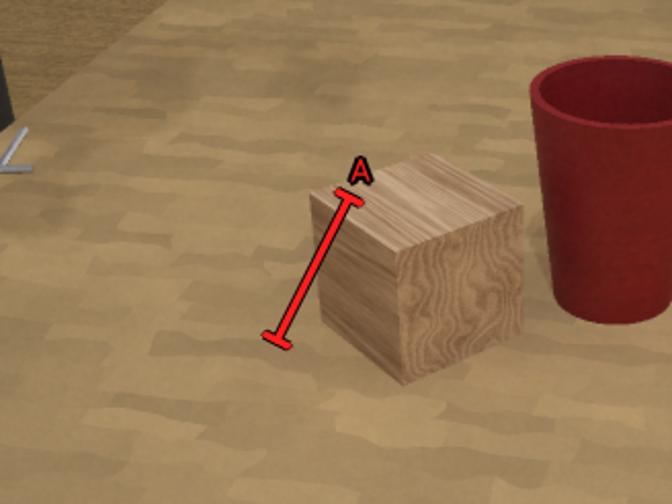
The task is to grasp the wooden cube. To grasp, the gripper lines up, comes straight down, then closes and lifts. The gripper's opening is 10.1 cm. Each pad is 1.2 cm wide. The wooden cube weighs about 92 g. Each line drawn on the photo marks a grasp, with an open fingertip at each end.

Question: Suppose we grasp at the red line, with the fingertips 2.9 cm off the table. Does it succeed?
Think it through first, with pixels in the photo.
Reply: Open fingertips: (276, 340) and (349, 197)
Way in: clear.
The fingers overlap it by 2.5 cm from their tips.
They meet a corner or a slope.
That's too steep for friction to hold.
Answer: No
